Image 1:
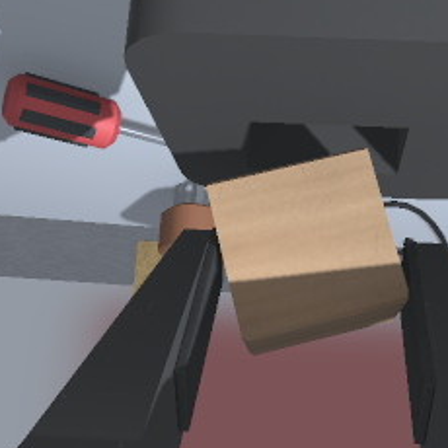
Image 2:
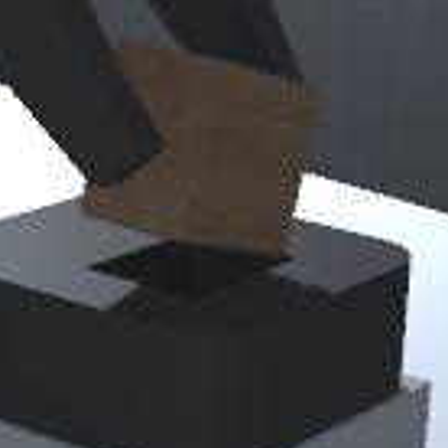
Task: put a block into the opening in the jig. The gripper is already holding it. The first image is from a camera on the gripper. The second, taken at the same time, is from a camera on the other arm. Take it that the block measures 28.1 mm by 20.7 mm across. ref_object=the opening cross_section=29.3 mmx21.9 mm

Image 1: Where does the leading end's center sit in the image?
[287, 184]
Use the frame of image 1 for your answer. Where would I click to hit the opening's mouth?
[321, 149]
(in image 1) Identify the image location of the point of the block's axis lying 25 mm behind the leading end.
[321, 315]
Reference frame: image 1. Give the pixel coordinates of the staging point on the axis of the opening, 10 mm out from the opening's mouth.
[319, 202]
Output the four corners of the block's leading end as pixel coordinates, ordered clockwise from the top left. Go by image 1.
[209, 182], [362, 147], [354, 185], [221, 216]
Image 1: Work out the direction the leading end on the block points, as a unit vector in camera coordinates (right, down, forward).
[-0.25, -0.95, 0.21]
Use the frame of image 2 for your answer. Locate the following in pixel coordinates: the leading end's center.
[182, 237]
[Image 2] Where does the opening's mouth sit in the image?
[192, 262]
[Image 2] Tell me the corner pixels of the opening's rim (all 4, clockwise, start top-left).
[82, 267], [192, 230], [298, 258], [192, 298]
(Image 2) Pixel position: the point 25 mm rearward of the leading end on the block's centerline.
[218, 81]
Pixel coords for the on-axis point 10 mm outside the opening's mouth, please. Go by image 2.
[195, 202]
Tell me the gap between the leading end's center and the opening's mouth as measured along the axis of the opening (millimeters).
6.0 mm
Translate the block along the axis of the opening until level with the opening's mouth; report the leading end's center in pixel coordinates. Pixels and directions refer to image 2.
[180, 273]
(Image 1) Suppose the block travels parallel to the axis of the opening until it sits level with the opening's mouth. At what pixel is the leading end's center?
[289, 153]
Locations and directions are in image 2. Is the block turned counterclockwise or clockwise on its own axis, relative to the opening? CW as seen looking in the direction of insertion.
Clockwise
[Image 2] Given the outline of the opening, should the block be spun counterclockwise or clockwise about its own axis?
Counterclockwise
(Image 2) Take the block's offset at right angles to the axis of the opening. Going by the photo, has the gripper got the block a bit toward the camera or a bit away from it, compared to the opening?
A bit toward the camera, 6.1 mm.
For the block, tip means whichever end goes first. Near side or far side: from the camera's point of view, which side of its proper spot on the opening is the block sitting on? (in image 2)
Near side
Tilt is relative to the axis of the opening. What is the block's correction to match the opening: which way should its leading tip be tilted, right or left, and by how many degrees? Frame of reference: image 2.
Right, 10 degrees
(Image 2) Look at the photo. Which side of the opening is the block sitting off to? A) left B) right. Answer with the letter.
A
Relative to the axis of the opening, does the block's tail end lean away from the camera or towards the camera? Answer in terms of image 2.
Away
